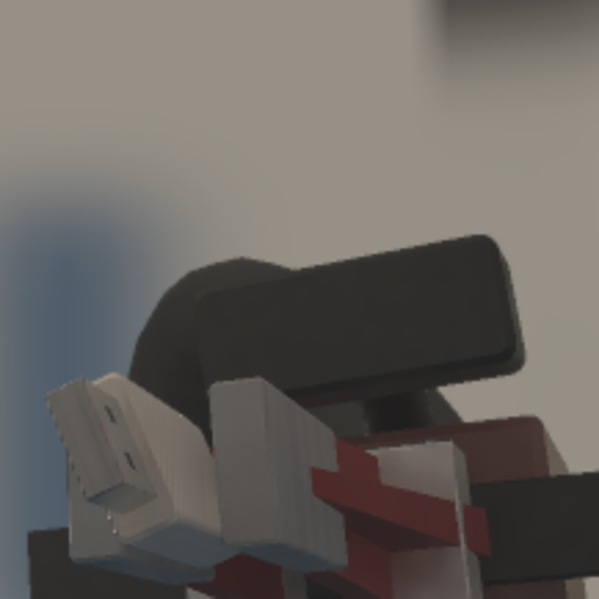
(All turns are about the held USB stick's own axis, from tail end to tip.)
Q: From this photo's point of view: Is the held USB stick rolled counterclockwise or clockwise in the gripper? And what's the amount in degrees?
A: counterclockwise, 19°
